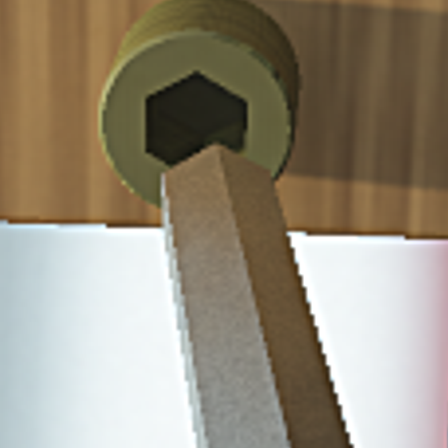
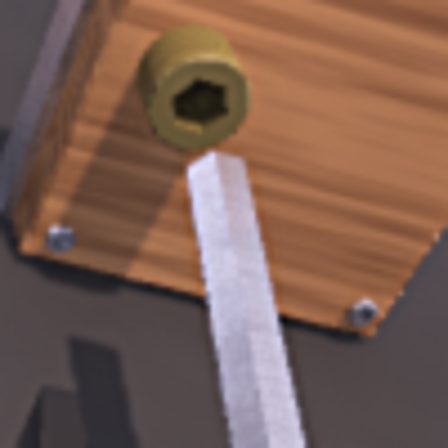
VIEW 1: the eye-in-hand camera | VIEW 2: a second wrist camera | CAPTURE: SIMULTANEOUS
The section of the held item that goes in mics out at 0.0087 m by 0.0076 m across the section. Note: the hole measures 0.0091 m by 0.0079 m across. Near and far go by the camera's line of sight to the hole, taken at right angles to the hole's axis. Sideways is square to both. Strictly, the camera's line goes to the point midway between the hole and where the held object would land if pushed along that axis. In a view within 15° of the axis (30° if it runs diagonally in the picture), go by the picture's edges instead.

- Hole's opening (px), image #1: (196, 126)
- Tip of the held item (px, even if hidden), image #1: (215, 198)
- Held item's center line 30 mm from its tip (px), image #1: (261, 404)
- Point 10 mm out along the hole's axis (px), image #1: (184, 172)
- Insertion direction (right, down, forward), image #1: [0.02, -0.37, 0.93]
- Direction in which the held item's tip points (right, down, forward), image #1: [-0.14, -0.39, 0.91]
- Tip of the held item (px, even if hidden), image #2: (215, 173)
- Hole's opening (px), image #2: (200, 105)
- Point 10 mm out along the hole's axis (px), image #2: (213, 137)
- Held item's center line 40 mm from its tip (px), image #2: (255, 386)
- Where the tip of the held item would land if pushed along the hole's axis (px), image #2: (194, 121)
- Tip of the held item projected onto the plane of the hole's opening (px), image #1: (230, 124)

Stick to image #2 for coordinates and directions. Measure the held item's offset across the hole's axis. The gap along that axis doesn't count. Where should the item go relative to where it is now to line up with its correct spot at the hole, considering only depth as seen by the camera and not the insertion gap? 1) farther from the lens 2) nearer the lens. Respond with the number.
2

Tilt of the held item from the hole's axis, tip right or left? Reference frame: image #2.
Right

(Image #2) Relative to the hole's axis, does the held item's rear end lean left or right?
Left
